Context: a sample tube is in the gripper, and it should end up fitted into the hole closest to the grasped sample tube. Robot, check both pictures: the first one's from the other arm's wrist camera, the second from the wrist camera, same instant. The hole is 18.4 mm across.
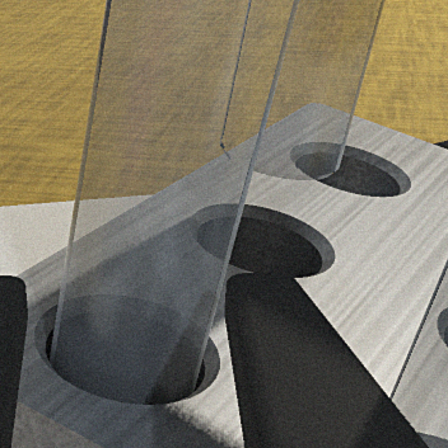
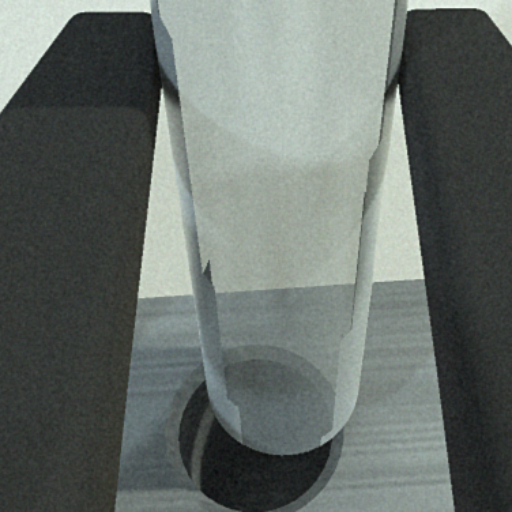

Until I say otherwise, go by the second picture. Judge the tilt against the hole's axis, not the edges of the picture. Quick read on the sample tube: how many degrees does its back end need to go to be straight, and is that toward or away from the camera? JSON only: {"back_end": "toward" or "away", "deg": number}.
{"back_end": "toward", "deg": 3}
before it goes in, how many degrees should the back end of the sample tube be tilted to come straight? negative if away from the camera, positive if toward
+3°
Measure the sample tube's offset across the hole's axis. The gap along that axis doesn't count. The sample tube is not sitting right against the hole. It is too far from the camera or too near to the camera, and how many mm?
Too far from the camera, by 1.5 mm.
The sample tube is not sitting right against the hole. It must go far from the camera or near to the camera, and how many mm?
Near to the camera, by 1.5 mm.
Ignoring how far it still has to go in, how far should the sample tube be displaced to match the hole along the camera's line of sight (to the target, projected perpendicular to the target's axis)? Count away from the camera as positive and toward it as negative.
-1.5 mm
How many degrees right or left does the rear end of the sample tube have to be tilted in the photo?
4° left.
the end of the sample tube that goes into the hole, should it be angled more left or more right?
right
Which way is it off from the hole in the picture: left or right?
Right
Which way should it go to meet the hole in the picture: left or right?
Left
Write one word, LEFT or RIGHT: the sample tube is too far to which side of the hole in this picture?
RIGHT
